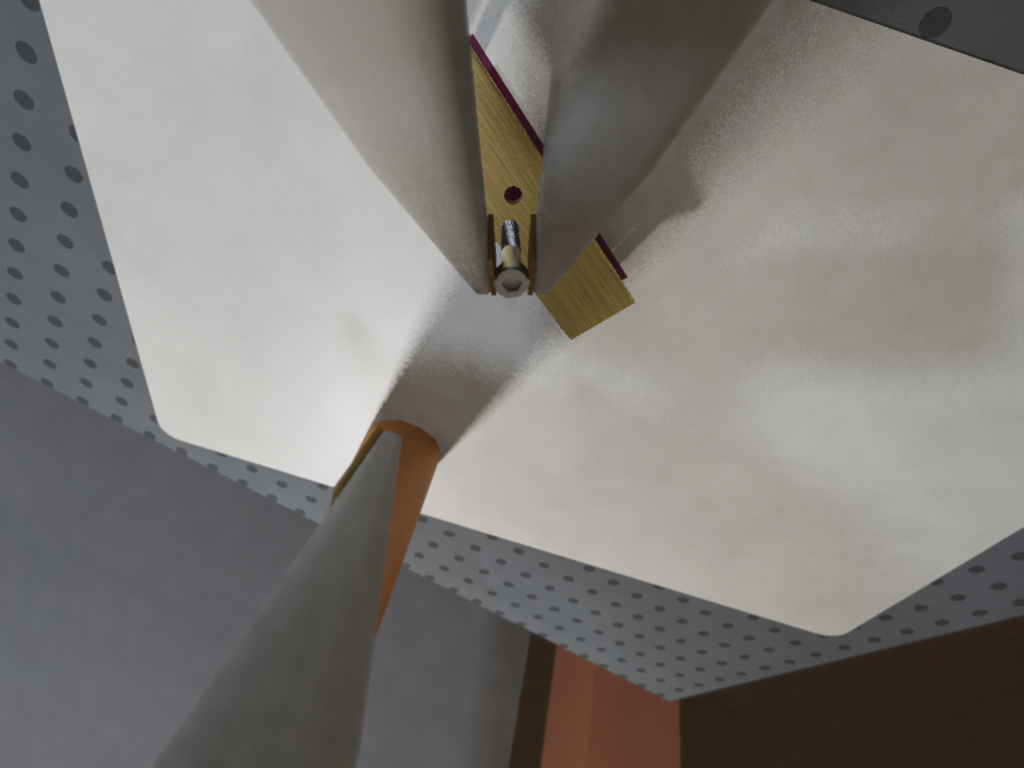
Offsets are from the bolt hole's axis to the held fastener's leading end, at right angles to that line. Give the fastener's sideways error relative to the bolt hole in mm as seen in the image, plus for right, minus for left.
-1.3 mm

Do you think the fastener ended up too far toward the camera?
No

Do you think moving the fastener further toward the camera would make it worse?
No

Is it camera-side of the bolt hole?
No.
